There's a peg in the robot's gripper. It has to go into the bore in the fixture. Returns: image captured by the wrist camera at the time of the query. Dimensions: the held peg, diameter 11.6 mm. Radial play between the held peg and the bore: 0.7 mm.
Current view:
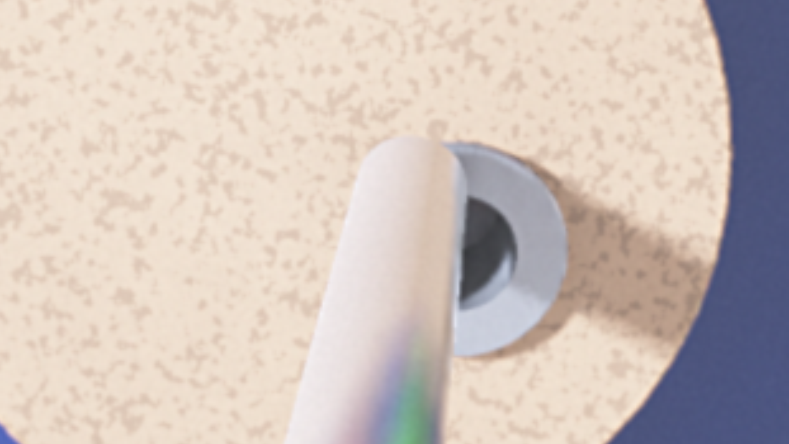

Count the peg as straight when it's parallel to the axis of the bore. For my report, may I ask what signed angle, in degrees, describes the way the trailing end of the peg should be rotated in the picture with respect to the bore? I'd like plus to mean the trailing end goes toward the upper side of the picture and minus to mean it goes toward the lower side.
+12°
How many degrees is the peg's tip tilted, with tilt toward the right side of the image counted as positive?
4°
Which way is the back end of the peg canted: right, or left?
It's canted left.
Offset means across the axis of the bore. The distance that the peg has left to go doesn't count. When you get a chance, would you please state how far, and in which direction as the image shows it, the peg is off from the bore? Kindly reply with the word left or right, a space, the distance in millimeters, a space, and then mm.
left 4.9 mm
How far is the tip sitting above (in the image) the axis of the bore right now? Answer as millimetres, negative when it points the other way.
8.0
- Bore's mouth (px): [458, 253]
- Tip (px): [411, 187]
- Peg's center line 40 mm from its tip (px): [376, 385]
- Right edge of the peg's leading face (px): [467, 188]
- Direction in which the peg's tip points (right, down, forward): [0.01, -0.30, 0.96]
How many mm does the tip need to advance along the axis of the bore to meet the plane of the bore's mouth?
Can't tell exactly from nearly end-on: about 0 to 6 mm. A side view would help.
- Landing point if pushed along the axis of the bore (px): [411, 181]
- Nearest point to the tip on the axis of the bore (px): [459, 260]
